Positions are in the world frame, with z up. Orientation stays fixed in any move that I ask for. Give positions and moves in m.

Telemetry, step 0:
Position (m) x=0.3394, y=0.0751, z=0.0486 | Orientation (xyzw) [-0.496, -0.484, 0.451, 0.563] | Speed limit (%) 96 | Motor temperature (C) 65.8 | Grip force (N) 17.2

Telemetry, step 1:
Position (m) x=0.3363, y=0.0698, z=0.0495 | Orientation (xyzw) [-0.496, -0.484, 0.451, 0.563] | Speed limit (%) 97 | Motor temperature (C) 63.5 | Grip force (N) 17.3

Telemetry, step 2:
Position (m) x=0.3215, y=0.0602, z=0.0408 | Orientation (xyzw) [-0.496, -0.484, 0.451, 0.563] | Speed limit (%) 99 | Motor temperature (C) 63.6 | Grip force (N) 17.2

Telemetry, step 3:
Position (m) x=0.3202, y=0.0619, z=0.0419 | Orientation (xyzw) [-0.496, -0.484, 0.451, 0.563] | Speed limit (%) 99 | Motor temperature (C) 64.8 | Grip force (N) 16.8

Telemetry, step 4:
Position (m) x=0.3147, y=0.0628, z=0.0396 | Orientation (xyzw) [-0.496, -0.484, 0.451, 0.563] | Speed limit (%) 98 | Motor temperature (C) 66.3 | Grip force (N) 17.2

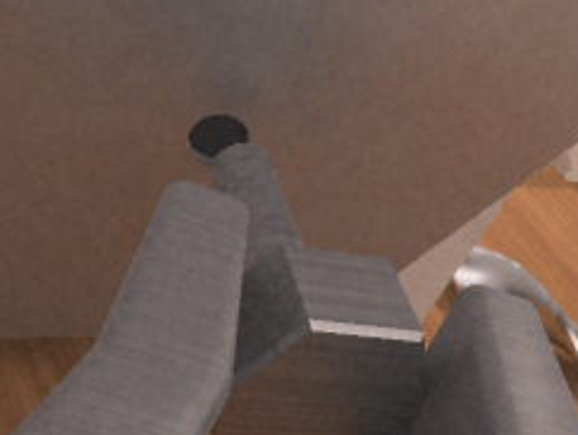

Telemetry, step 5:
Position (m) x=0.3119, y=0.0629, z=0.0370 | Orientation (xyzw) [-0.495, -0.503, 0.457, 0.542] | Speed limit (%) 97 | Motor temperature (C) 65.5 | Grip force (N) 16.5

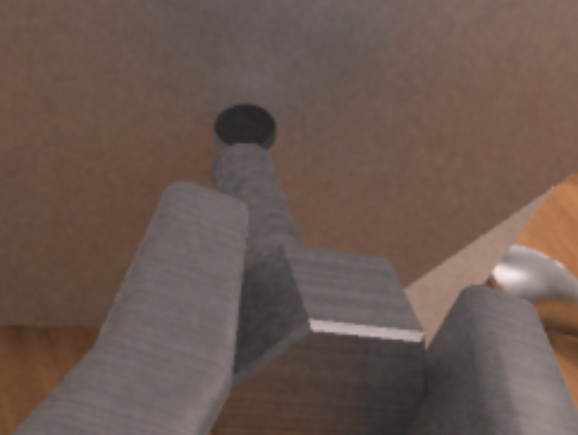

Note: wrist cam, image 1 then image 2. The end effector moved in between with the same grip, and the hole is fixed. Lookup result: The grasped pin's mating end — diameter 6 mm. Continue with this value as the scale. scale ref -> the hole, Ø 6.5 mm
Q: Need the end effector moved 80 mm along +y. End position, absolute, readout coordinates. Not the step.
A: x=0.3119, y=0.1429, z=0.0370

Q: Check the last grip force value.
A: 16.5 N
